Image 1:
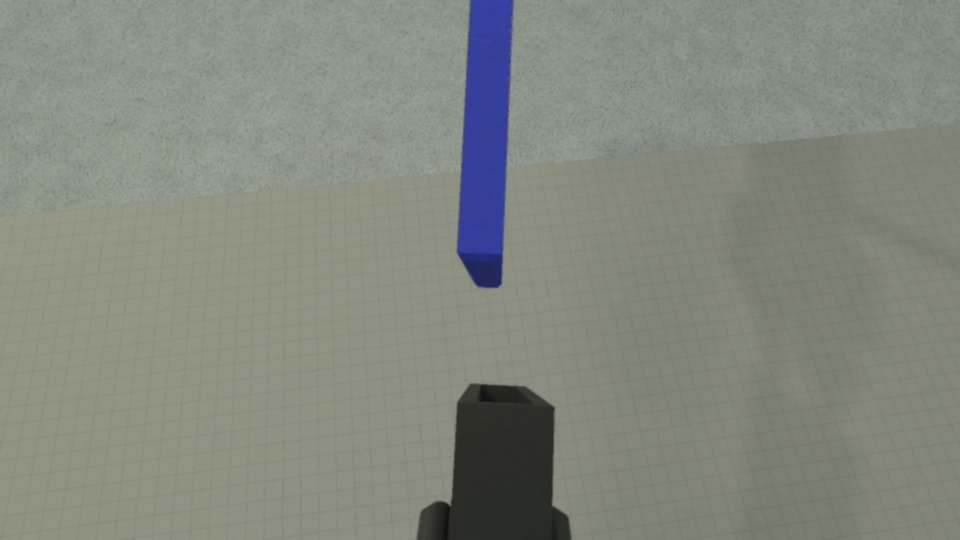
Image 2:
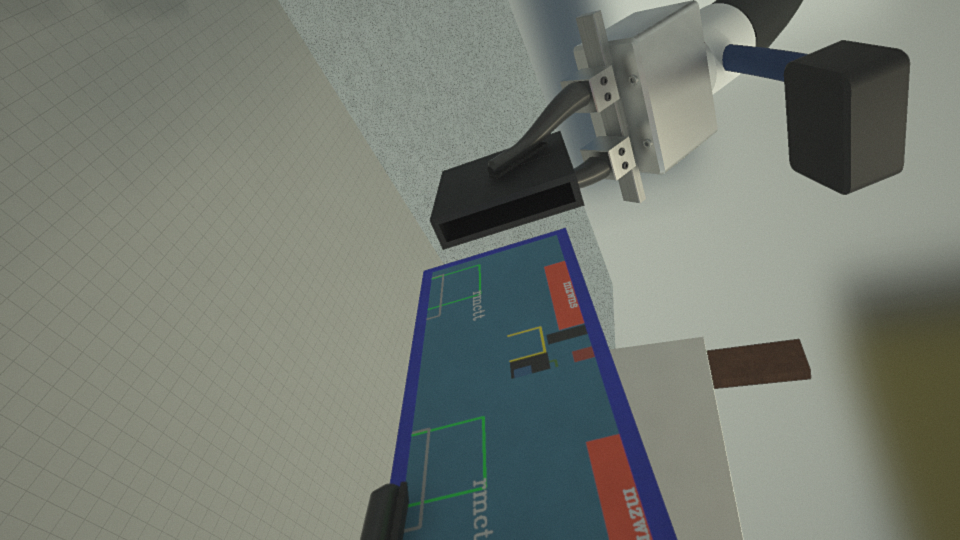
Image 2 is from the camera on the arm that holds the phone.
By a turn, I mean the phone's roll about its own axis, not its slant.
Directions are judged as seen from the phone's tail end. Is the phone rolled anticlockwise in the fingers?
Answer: Yes
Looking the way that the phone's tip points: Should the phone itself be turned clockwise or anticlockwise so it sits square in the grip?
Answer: Clockwise
